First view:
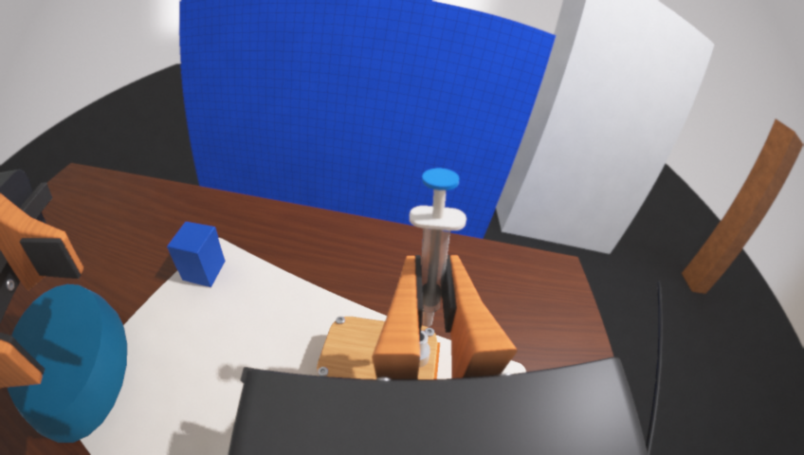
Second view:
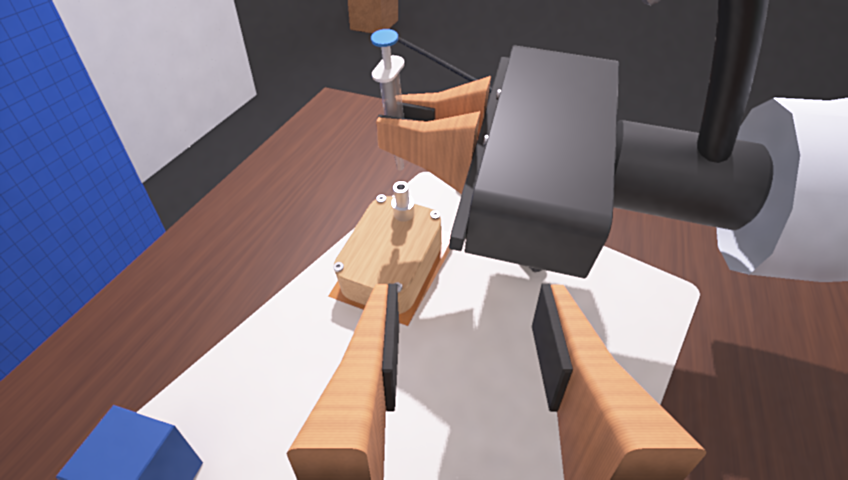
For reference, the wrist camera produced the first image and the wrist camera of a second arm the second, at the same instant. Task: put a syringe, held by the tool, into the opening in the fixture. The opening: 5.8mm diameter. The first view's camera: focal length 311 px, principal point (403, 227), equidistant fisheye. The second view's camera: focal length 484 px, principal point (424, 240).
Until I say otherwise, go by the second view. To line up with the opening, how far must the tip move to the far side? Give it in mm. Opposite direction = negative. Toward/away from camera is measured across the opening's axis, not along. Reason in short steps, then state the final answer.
The second view: tip at (400, 167), opening at (400, 186)
The first view: tip at (427, 323), opening at (419, 336)
Let g be the gap along the axis, d the offset away from the second view's camera, and s the offset to the right in the second view
s ≈ 1.0 mm
In the second view it looks 10.7 mm out along the axis: 0.69 g + 0.72 d = 10.7
In the first view it looks 3.6 mm across the axis (right is positive): 0.89 d + 0.45 s = 3.6
Solving: g = 11.8 mm, d = 3.5 mm
Answer: -3.5
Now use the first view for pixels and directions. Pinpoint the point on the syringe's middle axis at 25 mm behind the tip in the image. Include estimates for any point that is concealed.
(431, 290)
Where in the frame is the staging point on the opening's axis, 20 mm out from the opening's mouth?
(420, 314)
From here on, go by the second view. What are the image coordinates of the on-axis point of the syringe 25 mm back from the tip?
(396, 132)
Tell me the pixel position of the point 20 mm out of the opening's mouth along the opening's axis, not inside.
(397, 161)
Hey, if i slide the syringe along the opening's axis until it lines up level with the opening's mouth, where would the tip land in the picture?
(402, 182)
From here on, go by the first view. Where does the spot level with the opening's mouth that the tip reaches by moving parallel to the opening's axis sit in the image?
(426, 336)
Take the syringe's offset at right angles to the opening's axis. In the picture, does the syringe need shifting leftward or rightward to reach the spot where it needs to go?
It needs shifting leftward.
